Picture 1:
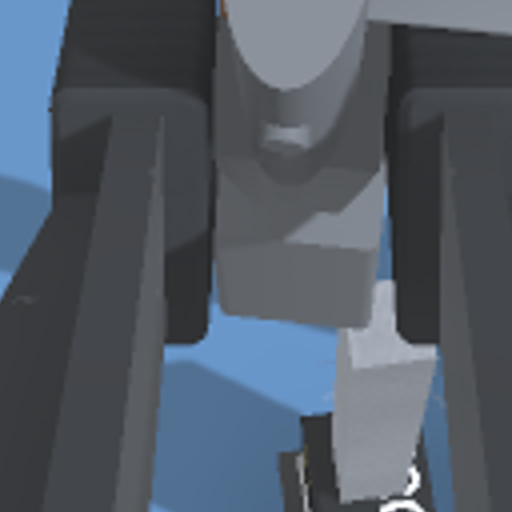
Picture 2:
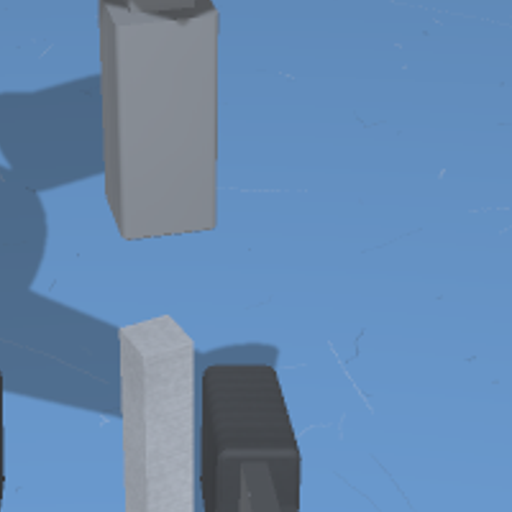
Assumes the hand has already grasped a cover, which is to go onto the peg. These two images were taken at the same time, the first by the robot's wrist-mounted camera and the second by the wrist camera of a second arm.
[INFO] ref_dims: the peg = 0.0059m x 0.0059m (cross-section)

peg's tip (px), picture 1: (388, 322)
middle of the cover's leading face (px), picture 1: (302, 249)
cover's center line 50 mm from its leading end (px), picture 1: (302, 21)
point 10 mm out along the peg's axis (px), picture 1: (392, 291)
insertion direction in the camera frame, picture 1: [0.00, 0.32, 0.95]
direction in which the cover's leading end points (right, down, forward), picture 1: [0.00, 0.32, 0.95]
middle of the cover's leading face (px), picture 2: (159, 212)
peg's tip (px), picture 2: (156, 335)
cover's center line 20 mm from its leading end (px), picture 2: (157, 34)
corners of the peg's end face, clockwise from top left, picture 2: (119, 328), (168, 314), (193, 341), (143, 356)
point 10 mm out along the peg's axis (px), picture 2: (154, 254)
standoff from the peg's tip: 11.2 mm
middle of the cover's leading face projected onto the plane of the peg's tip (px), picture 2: (161, 301)
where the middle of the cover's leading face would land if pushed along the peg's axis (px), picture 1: (302, 285)
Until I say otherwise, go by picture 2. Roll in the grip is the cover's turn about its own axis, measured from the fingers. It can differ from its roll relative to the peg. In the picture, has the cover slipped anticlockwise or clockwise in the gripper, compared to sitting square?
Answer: clockwise
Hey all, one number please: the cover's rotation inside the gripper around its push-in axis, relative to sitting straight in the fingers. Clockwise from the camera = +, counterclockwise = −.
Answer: 6°
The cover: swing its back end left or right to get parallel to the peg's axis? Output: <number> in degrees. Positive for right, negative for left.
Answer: 0
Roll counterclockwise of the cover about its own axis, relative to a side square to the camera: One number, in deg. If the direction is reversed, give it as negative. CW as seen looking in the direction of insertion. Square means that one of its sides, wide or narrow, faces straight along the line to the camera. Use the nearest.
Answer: 12
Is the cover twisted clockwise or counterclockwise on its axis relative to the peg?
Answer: clockwise
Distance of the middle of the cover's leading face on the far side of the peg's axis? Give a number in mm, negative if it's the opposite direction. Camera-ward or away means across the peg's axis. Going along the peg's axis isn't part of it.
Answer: 6.5
